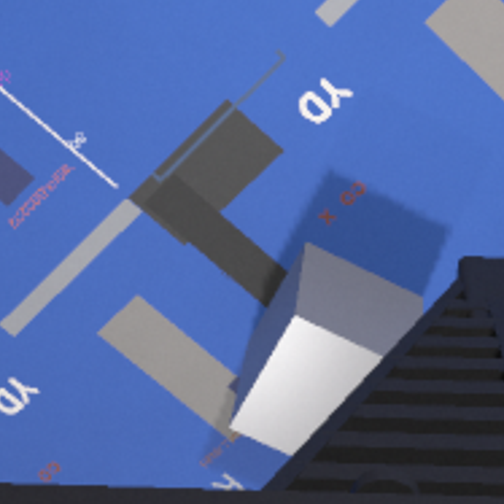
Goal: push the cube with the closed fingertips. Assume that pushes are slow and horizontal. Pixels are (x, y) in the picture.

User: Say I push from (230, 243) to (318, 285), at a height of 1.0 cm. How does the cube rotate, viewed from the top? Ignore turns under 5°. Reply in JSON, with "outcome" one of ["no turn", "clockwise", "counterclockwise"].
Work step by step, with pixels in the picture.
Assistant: In the picture, it goes mostly right.
The center of mass is at (331, 359). Projected to the push's height, it's at (332, 337).
The push's line passes above the center of mass.
Pushing right, above the center of mass, turns it clockwise.
Answer: {"outcome": "clockwise"}
